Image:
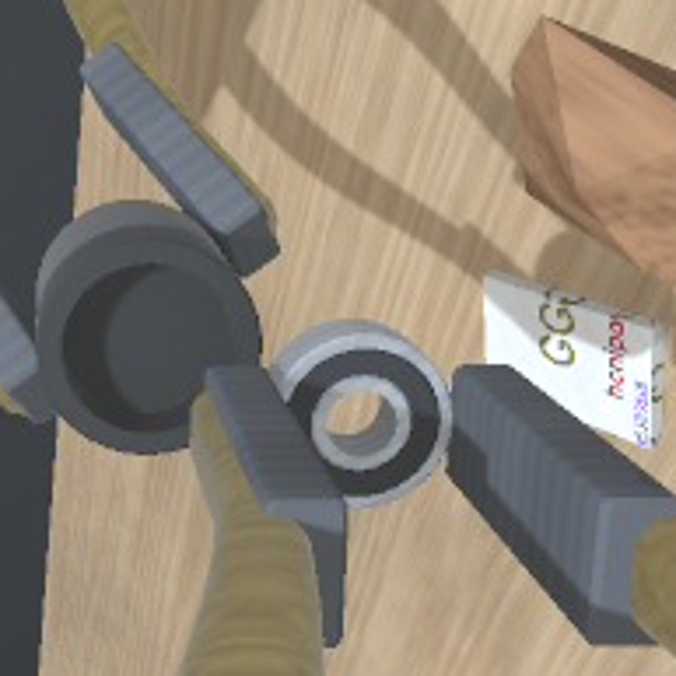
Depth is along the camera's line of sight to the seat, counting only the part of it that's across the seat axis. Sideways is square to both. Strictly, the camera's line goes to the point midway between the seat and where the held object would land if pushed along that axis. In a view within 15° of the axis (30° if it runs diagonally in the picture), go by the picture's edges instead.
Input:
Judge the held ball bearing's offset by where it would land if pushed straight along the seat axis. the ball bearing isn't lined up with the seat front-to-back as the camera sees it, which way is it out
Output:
back, away from the camera
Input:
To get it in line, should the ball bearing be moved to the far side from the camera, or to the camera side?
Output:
To the camera side, 12.9 mm.
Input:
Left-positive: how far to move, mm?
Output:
13.9 mm
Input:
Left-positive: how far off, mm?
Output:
-13.9 mm
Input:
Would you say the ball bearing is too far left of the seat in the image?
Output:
No
